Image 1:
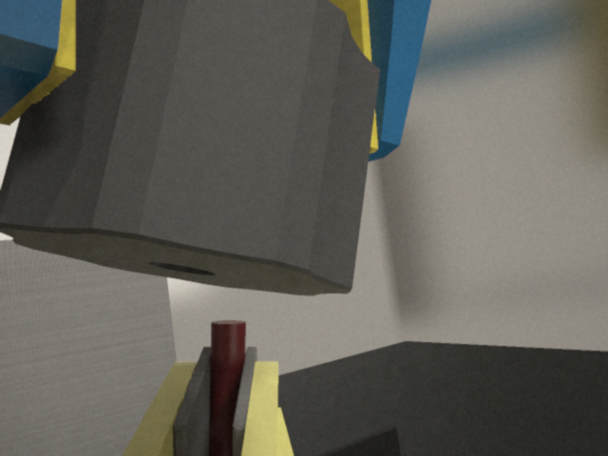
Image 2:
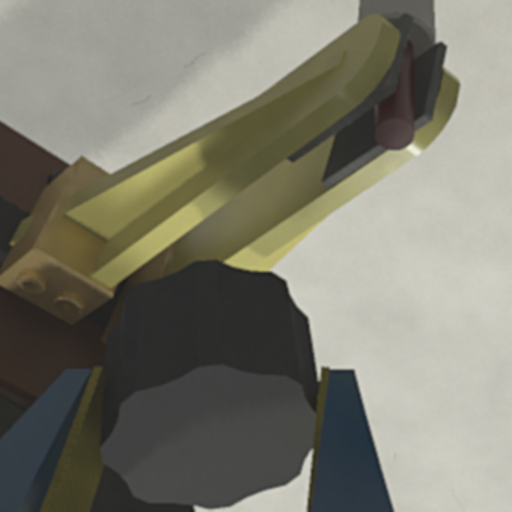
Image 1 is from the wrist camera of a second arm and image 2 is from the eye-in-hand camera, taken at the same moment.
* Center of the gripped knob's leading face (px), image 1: (182, 269)
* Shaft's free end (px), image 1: (228, 322)
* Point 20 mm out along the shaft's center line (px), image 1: (230, 197)
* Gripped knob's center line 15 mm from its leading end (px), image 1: (213, 107)
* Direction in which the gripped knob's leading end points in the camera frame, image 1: [-0.14, 0.97, -0.20]
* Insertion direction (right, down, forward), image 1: [-0.01, 1.00, -0.07]
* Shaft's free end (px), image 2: (394, 134)
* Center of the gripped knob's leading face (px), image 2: (210, 332)
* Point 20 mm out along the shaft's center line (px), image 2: (393, 231)
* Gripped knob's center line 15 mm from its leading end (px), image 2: (214, 413)
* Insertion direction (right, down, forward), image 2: [0.00, -0.57, 0.82]
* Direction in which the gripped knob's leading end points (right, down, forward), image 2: [-0.19, -0.56, 0.81]
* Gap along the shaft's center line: 9 mm
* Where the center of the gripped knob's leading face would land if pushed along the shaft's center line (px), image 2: (219, 288)
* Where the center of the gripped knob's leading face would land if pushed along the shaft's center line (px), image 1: (179, 375)
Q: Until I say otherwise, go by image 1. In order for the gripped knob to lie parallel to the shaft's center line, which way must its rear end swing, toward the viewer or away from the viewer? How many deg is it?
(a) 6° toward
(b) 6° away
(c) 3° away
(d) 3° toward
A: a
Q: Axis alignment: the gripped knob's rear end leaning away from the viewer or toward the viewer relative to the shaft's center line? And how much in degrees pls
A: Away, 6°
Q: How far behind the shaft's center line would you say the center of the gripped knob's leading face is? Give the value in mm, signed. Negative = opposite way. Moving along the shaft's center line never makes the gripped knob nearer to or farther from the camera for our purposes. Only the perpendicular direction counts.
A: -40
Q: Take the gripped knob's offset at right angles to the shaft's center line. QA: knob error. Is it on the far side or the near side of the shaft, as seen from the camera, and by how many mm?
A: Near side, 40 mm
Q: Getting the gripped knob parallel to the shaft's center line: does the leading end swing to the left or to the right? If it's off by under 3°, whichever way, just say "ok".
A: Right
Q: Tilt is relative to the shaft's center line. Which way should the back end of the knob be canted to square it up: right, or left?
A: It should be canted left.
